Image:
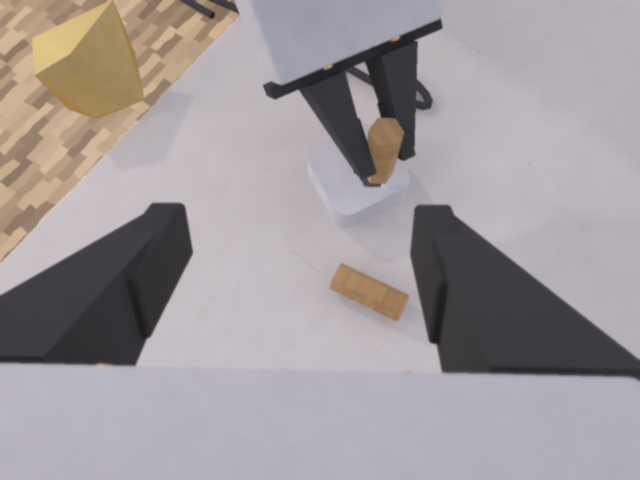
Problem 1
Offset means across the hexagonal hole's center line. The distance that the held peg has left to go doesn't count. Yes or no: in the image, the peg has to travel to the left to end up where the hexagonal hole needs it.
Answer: Yes

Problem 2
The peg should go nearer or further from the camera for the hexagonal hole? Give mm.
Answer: Further, 3.2 mm.
